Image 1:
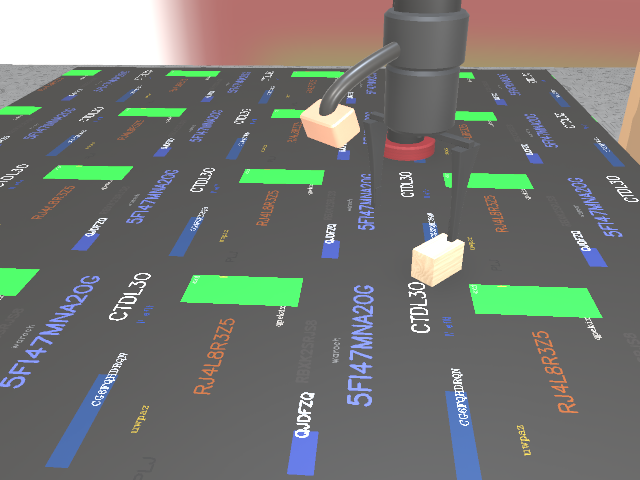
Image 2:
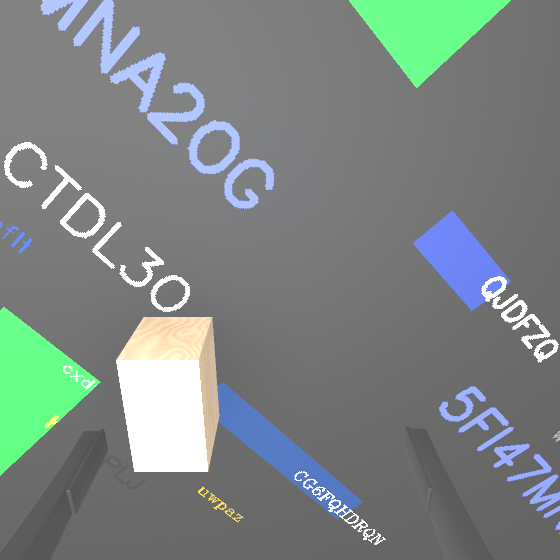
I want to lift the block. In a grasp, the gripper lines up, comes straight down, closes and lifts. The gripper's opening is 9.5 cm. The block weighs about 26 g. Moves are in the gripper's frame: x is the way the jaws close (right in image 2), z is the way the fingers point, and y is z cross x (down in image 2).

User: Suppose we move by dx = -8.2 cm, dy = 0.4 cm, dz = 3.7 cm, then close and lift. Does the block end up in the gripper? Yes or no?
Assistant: No

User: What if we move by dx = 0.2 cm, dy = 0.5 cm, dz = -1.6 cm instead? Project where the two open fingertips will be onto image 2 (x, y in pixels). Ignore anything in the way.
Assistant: [95, 490] and [421, 488]
